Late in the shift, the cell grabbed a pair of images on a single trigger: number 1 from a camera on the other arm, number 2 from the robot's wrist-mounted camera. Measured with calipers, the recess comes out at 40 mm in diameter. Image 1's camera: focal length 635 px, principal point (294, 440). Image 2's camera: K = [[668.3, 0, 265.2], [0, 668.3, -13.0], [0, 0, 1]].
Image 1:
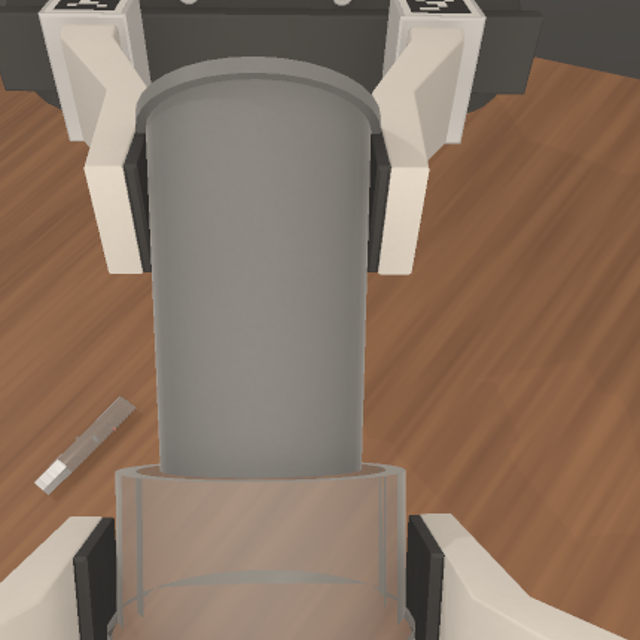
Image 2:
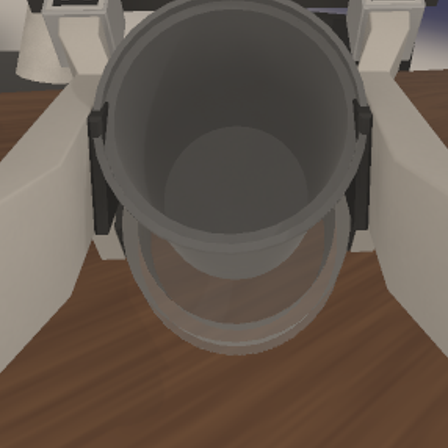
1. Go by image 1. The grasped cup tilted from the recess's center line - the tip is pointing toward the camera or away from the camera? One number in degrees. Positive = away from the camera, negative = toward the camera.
0
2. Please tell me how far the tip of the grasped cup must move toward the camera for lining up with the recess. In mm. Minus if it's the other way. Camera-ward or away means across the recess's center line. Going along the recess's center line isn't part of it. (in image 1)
-3
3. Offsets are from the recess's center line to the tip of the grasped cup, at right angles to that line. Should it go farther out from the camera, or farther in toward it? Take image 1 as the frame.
Farther out from the camera, 3 mm.
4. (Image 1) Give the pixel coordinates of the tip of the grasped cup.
(261, 469)
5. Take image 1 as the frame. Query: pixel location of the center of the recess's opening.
(262, 468)
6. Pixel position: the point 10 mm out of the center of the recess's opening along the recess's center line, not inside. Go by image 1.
(261, 407)
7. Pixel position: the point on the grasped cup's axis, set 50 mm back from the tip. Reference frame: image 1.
(259, 146)
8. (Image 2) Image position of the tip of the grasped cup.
(236, 196)
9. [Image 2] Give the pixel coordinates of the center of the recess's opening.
(236, 213)
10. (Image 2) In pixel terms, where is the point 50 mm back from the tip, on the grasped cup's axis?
(231, 114)
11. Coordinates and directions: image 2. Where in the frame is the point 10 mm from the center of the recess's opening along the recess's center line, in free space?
(235, 202)
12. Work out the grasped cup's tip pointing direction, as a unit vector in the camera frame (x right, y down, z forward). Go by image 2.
[-0.02, 0.50, 0.87]
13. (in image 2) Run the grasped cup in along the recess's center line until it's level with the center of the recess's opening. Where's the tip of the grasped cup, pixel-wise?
(236, 197)
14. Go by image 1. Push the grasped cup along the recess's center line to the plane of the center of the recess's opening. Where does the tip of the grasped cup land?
(261, 470)
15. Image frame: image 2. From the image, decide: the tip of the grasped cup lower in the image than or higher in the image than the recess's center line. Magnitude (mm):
higher, 3 mm
